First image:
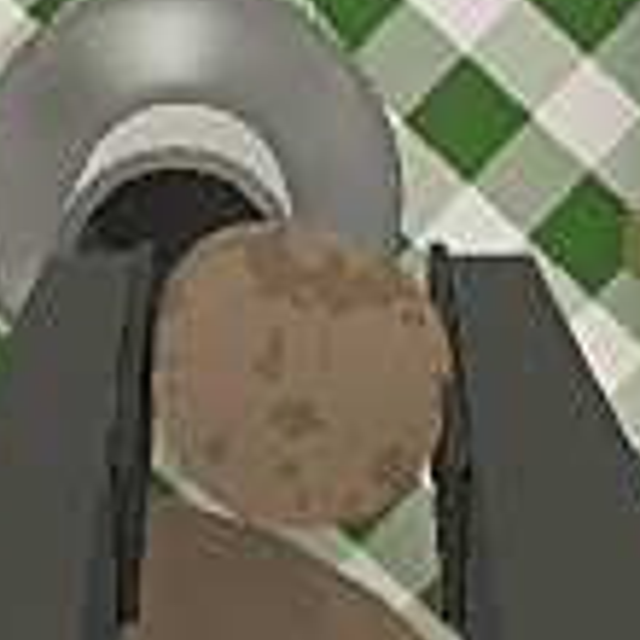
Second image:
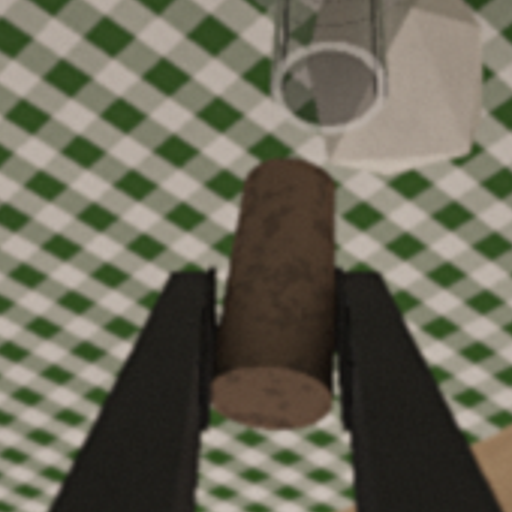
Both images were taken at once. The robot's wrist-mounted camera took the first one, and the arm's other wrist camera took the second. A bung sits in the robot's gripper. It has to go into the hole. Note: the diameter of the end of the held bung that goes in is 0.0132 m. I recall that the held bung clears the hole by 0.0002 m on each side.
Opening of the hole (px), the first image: (176, 271)
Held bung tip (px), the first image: (259, 323)
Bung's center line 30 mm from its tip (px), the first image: (301, 378)
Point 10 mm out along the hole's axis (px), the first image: (174, 295)
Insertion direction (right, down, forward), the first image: [-0.03, -0.14, 0.99]
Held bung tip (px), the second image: (290, 188)
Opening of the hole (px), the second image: (329, 89)
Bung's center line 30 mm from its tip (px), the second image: (271, 391)
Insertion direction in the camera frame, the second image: [0.03, -0.74, 0.67]
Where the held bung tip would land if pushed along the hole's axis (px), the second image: (293, 88)
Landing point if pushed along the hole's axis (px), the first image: (253, 272)
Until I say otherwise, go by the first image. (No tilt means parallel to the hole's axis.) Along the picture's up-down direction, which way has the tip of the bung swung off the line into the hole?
Downward
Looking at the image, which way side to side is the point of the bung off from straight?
Left
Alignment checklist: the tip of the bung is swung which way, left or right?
left
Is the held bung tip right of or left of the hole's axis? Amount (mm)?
Right, 5.1 mm
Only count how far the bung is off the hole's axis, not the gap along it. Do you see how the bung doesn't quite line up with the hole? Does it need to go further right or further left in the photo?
It needs to go further left.
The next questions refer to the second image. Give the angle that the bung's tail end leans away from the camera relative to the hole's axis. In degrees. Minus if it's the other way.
4.8
